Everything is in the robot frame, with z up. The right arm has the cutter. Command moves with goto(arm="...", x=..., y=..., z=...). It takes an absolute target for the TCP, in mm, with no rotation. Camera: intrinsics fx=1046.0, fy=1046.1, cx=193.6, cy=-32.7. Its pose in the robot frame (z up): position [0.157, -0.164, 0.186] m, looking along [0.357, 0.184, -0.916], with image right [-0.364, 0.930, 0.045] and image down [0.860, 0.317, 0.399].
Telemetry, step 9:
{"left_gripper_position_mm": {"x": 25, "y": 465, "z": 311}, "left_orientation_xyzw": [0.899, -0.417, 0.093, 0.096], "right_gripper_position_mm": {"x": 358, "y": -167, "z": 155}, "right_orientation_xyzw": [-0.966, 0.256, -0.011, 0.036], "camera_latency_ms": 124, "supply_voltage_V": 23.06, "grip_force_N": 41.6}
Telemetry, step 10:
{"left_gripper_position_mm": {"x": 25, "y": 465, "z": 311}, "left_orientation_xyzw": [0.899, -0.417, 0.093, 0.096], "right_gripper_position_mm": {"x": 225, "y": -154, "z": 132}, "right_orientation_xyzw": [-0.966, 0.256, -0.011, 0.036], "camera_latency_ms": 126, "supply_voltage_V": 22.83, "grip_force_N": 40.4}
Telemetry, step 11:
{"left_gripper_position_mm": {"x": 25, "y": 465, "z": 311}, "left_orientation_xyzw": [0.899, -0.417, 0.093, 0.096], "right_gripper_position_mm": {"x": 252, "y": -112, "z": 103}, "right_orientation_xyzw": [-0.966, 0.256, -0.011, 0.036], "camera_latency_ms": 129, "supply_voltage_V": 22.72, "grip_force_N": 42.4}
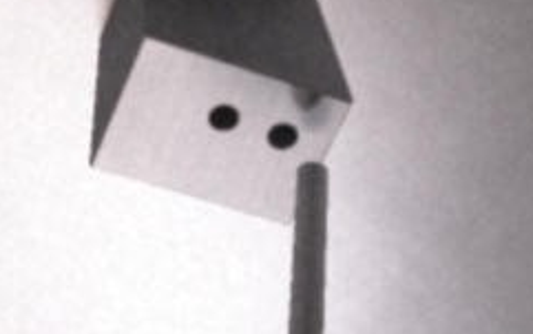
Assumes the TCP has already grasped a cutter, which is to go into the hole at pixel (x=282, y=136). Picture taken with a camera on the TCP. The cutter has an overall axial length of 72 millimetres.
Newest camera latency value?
129 ms
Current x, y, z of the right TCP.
{"x": 252, "y": -112, "z": 103}
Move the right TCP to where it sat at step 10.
goto(arm="right", x=225, y=-154, z=132)
